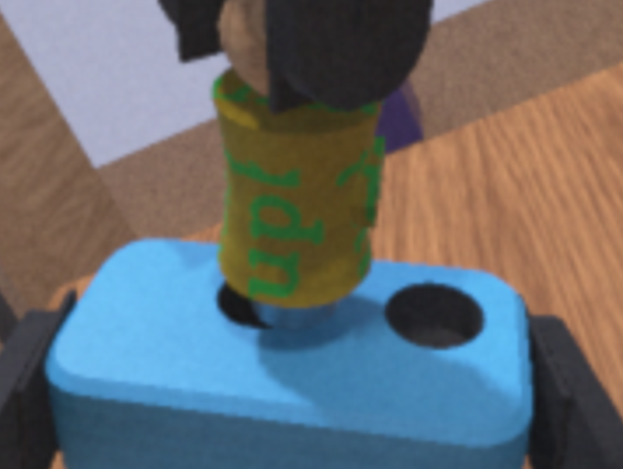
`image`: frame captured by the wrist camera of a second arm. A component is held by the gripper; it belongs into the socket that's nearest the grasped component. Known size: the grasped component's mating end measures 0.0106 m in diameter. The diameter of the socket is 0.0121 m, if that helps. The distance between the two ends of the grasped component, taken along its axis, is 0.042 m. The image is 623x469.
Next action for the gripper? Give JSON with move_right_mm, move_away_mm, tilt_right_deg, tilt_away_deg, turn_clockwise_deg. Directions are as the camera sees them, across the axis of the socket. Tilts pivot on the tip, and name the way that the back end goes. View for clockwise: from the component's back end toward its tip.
{"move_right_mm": -3.6, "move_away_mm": 2.9, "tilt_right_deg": -2, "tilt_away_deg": 3, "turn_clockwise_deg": 0}
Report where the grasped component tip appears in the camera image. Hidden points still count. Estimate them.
(294, 299)
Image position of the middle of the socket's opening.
(264, 295)
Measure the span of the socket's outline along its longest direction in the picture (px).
98
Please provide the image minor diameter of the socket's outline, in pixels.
63
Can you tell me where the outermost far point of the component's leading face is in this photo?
(292, 272)
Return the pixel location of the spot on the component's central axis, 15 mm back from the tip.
(296, 197)
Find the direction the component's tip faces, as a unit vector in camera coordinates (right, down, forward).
[-0.03, 0.88, 0.48]
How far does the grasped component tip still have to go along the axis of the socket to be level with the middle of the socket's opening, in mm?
1.6 mm
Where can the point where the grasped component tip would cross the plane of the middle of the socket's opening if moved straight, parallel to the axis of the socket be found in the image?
(294, 310)
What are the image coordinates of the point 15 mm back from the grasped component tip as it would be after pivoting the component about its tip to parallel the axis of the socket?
(292, 192)
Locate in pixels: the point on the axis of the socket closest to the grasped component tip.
(264, 285)
